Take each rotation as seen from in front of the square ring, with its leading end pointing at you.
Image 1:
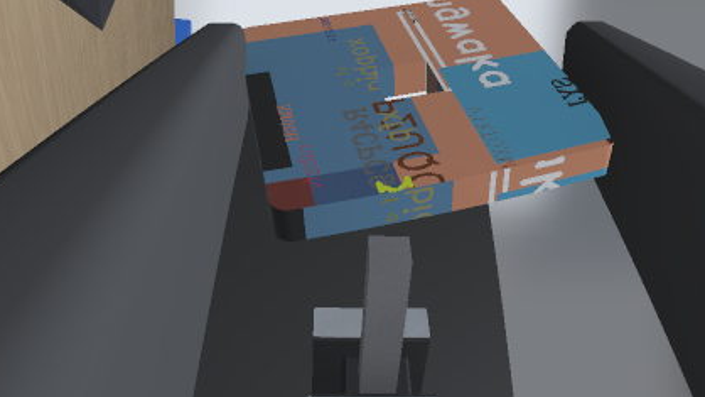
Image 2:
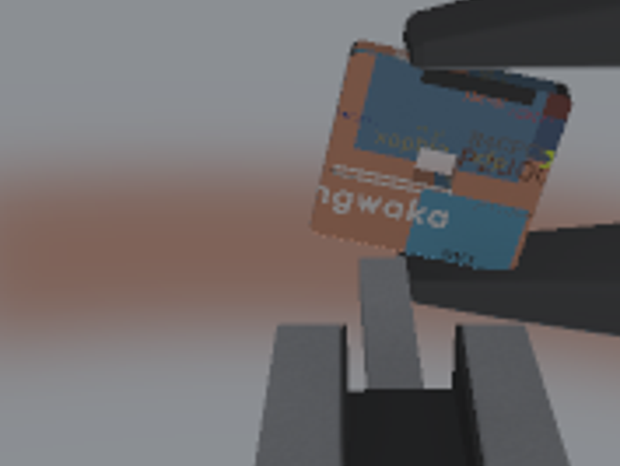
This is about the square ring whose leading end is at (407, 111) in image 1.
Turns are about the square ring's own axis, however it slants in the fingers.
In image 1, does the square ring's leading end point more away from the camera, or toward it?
Away

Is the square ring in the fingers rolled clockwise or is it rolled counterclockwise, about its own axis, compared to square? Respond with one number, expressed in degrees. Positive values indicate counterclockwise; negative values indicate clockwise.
-11.6
